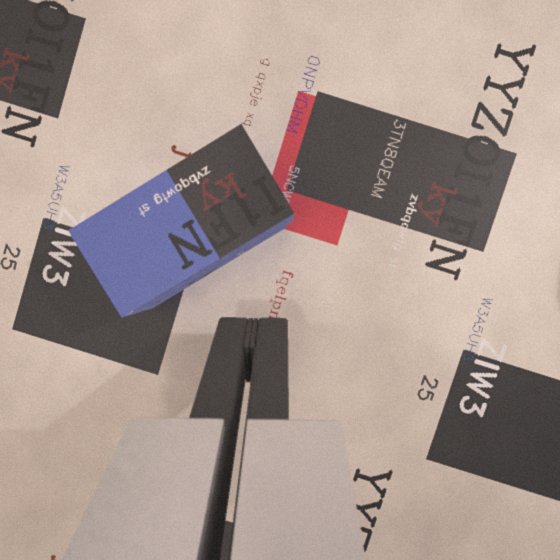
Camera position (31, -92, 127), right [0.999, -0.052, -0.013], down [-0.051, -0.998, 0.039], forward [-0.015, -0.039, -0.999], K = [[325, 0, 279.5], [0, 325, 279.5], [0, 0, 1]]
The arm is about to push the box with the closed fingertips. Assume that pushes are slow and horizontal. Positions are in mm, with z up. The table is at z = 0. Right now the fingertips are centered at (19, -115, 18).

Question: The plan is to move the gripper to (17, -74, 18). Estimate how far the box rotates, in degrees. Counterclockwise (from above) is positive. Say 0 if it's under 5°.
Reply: 30
